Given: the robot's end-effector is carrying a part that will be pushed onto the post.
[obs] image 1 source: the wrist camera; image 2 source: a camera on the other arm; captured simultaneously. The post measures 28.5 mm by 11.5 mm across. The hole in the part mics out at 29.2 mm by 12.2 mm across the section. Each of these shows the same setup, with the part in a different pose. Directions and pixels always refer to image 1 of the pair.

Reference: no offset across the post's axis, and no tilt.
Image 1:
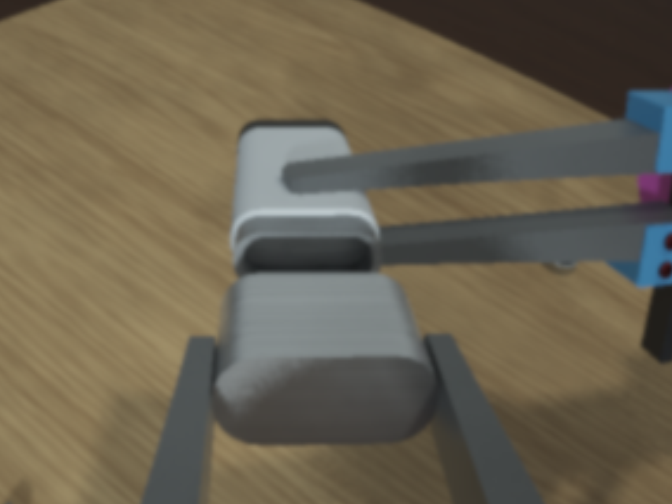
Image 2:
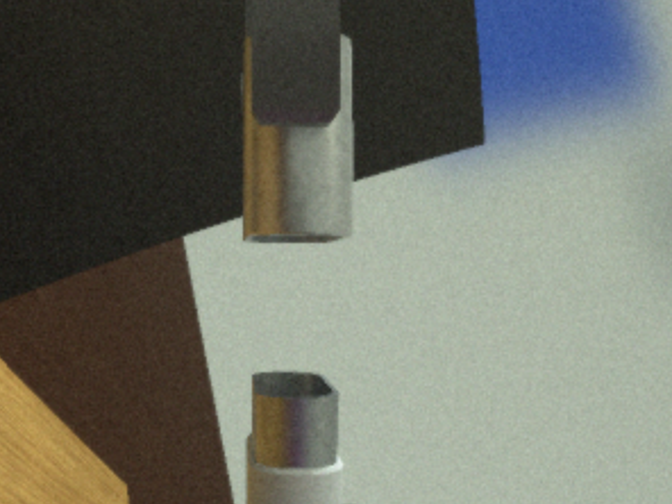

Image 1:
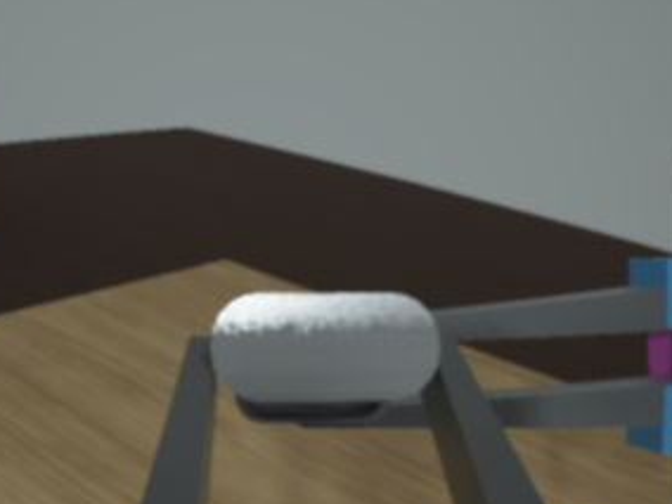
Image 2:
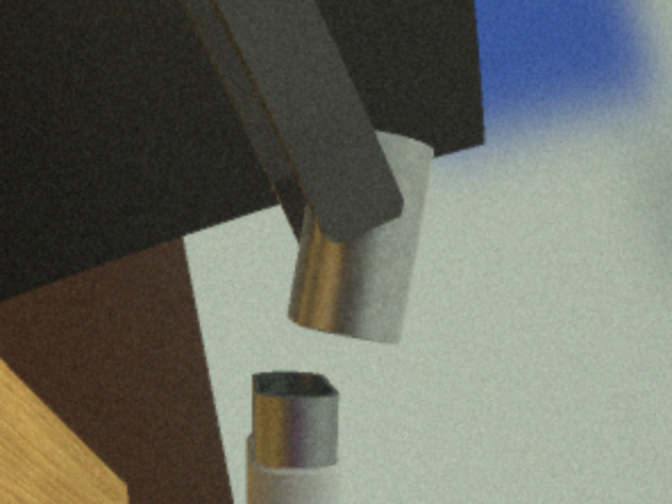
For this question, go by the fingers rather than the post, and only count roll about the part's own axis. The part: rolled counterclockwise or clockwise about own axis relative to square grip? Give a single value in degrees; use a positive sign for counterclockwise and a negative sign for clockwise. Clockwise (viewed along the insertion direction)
0

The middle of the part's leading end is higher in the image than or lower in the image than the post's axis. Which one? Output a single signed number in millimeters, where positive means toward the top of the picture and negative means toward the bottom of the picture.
6.9

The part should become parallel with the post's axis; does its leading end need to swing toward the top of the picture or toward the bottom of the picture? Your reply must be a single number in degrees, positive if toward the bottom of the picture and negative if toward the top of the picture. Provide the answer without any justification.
-10

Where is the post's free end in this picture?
(314, 392)
